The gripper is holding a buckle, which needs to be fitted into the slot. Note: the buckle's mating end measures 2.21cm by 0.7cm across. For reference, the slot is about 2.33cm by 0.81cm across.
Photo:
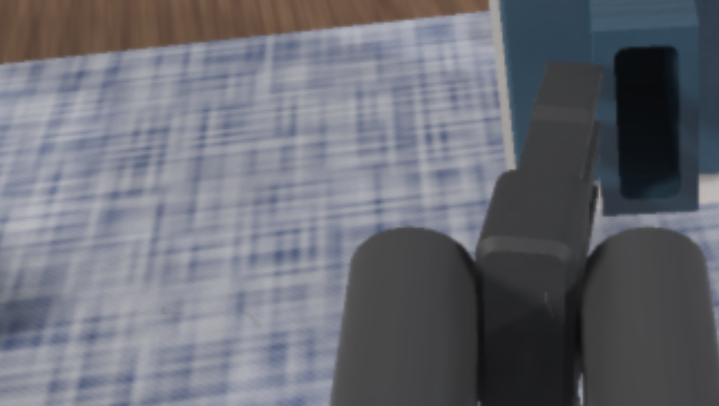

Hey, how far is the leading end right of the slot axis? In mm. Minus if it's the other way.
-9.7
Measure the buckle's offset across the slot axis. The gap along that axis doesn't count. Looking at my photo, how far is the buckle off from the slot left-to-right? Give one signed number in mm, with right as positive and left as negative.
-9.7 mm
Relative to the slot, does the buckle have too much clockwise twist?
Yes.
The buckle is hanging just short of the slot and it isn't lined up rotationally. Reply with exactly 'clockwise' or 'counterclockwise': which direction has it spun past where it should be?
clockwise
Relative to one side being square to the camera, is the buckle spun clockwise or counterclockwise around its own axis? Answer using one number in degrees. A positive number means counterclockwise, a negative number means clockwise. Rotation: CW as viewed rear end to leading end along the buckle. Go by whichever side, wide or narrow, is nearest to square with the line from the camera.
+10
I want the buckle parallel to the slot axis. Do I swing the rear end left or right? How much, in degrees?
7 degrees right
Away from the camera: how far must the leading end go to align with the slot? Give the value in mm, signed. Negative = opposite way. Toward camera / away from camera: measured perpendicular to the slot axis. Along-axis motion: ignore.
+0.6
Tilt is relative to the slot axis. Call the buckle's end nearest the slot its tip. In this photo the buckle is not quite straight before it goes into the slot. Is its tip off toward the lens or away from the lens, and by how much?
Away from the lens, 3°
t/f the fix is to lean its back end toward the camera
false
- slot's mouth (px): (648, 125)
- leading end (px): (573, 132)
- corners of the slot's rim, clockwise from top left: (613, 48), (679, 44), (680, 197), (620, 200)
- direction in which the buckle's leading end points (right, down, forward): [0.07, -0.57, 0.82]
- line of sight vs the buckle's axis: 31 degrees
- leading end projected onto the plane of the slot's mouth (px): (573, 127)
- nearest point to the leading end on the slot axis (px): (649, 130)
